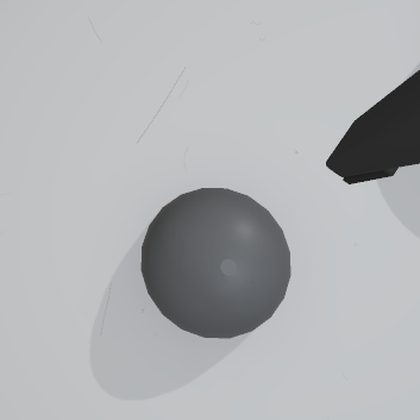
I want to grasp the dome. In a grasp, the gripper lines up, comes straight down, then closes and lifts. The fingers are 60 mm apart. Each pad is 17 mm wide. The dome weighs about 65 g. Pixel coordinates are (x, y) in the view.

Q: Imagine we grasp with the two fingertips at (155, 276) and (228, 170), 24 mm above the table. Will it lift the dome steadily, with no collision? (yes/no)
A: no
